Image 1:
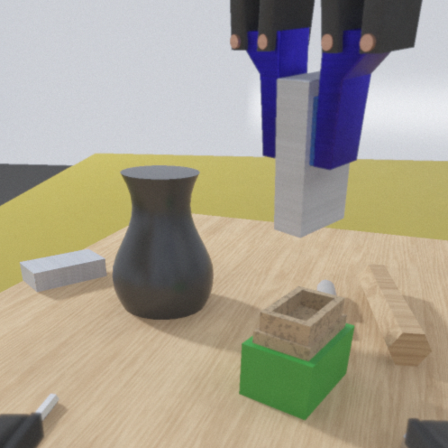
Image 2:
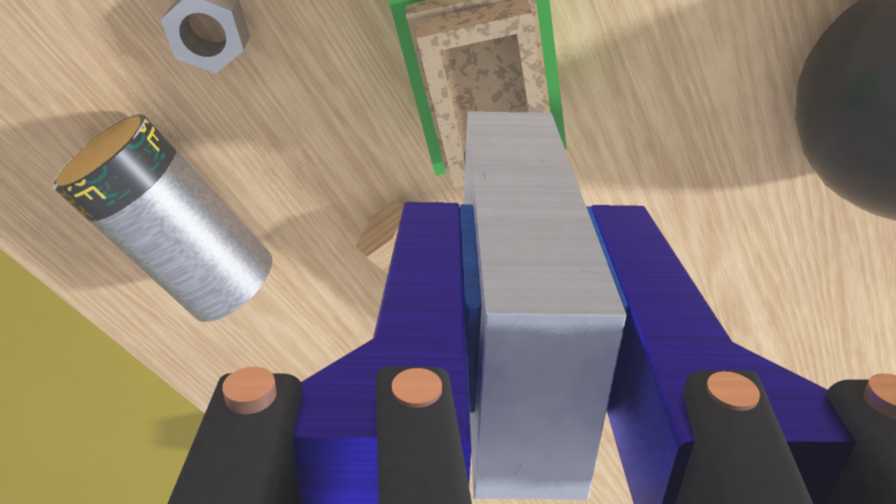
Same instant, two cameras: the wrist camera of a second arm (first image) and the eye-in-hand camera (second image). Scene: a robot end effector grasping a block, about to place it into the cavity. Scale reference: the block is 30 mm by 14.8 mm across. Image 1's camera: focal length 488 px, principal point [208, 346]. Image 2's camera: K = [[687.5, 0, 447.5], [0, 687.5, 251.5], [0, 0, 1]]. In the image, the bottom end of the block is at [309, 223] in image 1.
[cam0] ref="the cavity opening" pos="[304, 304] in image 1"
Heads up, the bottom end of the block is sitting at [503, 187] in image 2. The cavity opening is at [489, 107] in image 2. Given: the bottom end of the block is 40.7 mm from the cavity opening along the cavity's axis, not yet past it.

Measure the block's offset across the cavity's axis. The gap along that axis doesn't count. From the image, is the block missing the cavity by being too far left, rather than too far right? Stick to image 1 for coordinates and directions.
Yes

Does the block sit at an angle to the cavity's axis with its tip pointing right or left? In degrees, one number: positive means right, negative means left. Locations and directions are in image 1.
2.6

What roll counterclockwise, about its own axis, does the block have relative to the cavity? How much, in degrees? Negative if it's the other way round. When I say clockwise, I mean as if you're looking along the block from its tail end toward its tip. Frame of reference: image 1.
-13.4

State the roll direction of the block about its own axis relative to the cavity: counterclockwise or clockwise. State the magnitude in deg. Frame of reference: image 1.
13.4° clockwise

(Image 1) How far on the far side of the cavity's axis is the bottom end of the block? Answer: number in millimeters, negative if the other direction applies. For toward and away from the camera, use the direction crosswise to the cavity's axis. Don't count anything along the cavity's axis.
-4.7

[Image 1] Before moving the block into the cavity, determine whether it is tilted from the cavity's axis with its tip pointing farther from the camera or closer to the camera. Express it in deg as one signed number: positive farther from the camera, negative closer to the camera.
6.8
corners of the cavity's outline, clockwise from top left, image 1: [271, 311], [302, 289], [334, 298], [306, 321]
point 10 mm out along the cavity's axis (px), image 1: [306, 285]
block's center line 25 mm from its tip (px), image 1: [313, 165]
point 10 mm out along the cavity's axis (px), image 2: [493, 128]
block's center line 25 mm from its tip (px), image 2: [516, 260]
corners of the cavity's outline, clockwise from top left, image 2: [437, 51], [517, 33], [536, 158], [465, 172]
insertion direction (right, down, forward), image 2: [-0.04, -0.64, 0.77]
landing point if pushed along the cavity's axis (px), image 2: [485, 89]
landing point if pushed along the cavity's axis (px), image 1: [299, 307]
